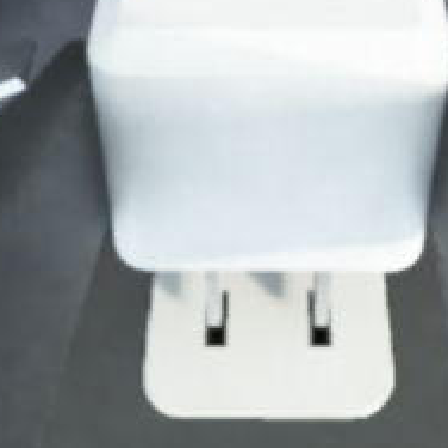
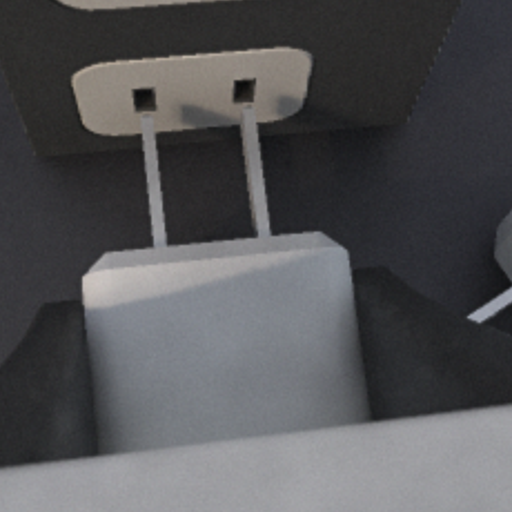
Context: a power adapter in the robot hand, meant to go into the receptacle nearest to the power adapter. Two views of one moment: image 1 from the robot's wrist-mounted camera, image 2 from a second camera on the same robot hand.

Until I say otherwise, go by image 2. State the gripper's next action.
It's lined up and straight, so guide it straight in.
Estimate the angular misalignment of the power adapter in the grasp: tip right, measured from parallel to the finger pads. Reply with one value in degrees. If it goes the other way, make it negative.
0
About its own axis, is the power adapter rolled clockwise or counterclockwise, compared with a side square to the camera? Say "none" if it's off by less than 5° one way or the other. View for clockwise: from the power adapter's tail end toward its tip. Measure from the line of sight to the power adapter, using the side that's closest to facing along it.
none
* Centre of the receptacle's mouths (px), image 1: (268, 317)
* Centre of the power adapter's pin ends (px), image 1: (267, 302)
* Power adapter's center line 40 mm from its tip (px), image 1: (269, 68)
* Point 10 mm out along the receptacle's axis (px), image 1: (268, 269)
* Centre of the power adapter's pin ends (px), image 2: (197, 118)
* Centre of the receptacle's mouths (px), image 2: (194, 95)
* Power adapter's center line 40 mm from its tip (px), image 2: (233, 430)
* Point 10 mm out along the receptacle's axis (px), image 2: (203, 169)
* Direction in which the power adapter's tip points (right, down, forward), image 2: [-0.13, -0.97, 0.21]
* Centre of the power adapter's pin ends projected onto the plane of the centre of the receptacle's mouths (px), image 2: (194, 95)
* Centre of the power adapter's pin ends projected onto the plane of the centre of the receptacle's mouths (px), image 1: (267, 317)
